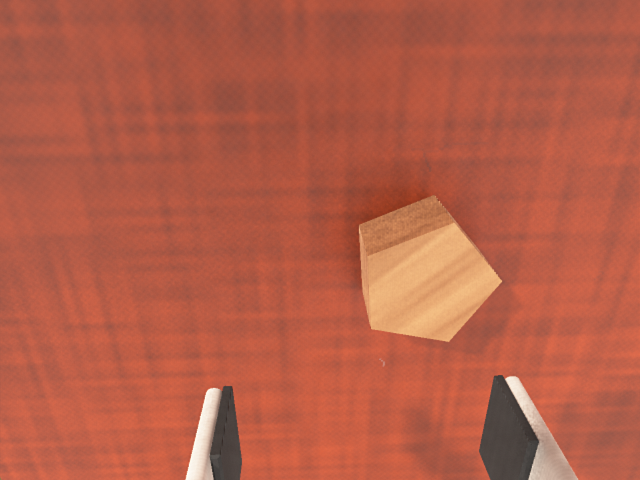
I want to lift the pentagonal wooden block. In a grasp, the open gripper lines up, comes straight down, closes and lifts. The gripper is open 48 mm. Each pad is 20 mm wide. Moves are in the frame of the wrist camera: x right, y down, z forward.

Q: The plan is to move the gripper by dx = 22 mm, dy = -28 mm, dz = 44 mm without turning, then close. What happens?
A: It's held firmly, and lifts cleanly.

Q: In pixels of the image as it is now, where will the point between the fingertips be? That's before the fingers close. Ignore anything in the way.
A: (424, 263)

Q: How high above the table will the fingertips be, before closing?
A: 4 mm
